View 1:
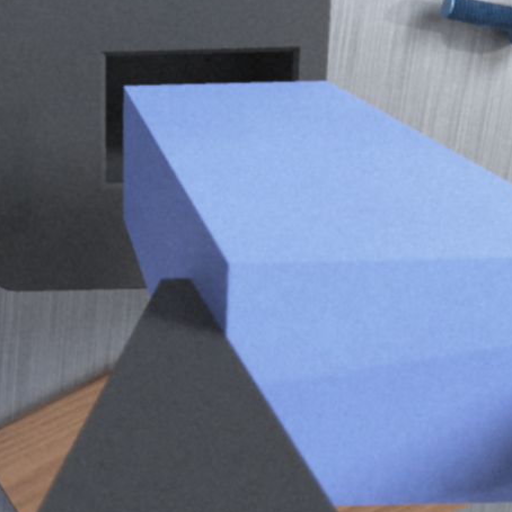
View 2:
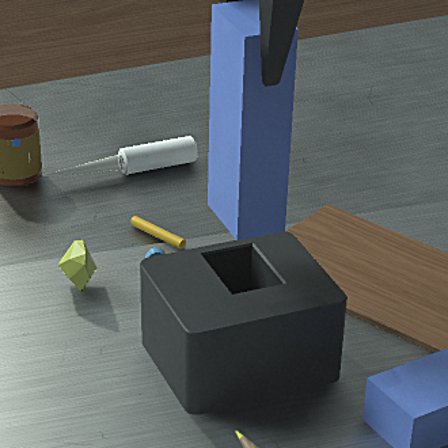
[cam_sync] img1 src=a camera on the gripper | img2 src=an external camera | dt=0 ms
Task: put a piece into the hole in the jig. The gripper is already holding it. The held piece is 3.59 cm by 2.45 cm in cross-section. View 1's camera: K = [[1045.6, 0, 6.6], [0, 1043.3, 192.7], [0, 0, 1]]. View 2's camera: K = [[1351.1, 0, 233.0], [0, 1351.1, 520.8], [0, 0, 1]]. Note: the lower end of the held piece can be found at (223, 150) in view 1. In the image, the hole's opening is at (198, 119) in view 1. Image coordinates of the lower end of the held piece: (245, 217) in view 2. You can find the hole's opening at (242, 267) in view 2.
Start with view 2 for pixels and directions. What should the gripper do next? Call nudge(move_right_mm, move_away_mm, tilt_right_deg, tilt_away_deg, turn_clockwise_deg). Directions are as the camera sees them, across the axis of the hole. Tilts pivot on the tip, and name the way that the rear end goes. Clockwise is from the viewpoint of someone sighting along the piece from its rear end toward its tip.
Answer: nudge(-0.6, 0.0, 0, 0, 0)
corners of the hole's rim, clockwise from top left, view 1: (105, 56), (294, 51), (289, 179), (106, 184)
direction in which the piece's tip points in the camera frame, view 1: [0.01, -0.26, 0.96]
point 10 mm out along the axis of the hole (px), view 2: (243, 249)
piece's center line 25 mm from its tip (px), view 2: (247, 169)
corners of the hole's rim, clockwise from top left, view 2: (202, 253), (252, 243), (284, 282), (232, 293)
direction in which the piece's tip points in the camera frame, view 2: [-0.03, 0.74, 0.67]
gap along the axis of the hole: 28 mm
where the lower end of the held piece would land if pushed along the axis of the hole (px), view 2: (244, 268)
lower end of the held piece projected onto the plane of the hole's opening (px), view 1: (197, 121)
